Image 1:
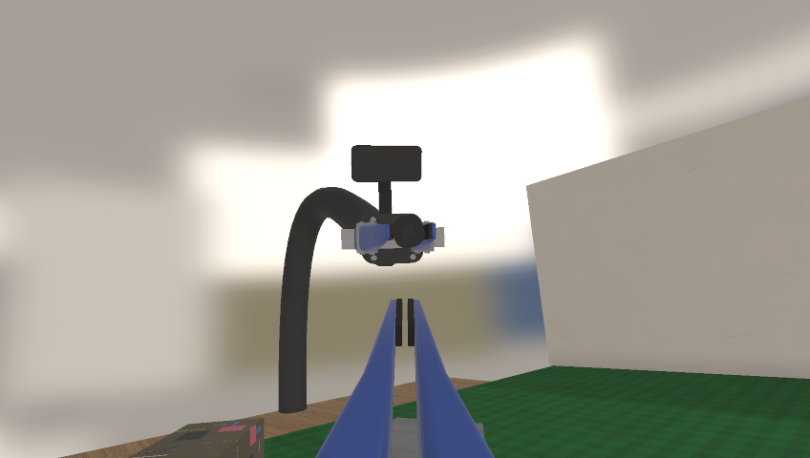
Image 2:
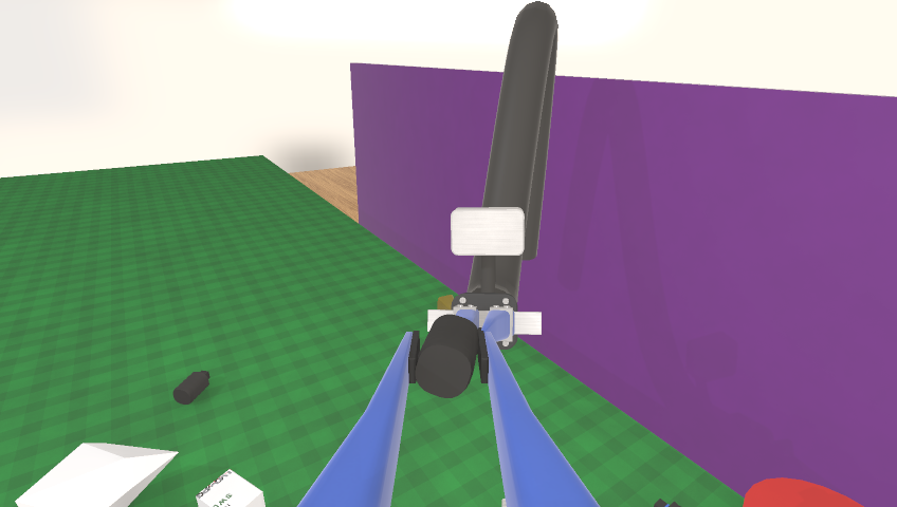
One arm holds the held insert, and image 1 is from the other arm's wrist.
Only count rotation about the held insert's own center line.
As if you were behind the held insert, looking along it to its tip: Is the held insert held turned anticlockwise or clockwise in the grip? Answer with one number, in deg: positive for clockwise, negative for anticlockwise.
18
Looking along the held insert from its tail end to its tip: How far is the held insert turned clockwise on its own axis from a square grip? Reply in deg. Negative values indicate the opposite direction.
18
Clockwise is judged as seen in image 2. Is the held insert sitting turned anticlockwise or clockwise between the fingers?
clockwise
